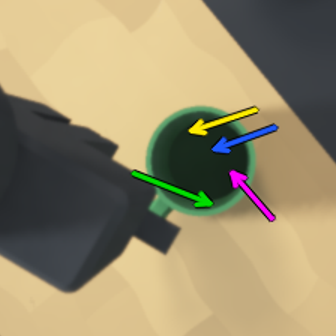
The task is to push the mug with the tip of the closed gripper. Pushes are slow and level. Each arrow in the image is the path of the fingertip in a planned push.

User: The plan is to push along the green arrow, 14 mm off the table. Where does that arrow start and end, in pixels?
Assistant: From (133, 173) to (209, 203)

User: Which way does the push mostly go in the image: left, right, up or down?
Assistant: right

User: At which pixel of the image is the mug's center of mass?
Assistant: (199, 166)

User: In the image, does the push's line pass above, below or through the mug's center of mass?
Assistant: Below it

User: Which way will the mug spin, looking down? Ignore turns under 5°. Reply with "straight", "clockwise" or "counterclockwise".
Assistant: counterclockwise
